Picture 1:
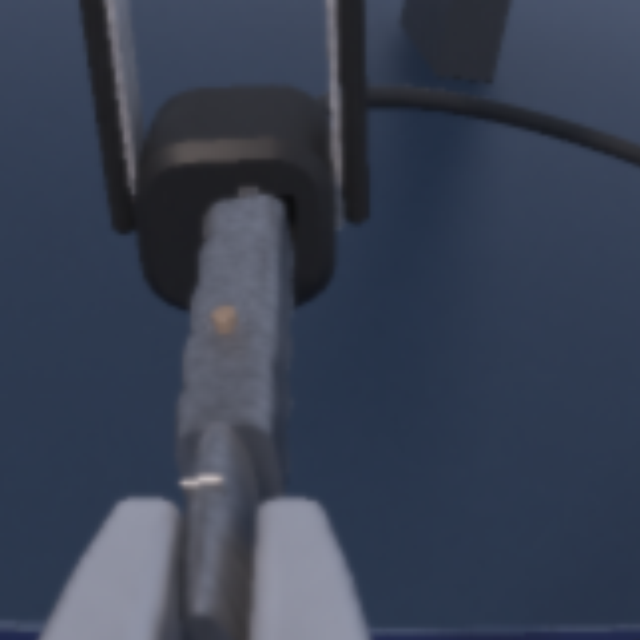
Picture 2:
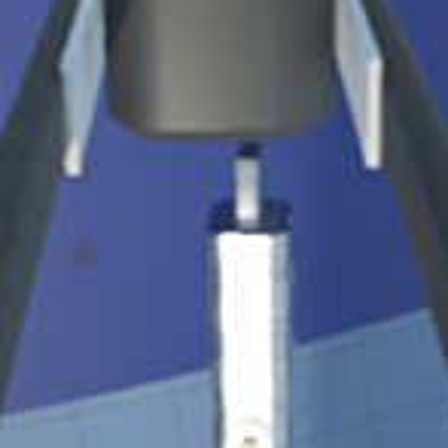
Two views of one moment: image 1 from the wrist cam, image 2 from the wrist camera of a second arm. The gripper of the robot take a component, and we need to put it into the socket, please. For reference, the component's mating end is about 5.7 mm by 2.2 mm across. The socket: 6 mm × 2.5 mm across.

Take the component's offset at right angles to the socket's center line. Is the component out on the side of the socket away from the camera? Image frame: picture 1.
No

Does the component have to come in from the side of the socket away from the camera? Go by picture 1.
No

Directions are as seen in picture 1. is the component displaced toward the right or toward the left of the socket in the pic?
toward the left

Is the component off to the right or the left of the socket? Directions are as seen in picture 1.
It's off to the left.
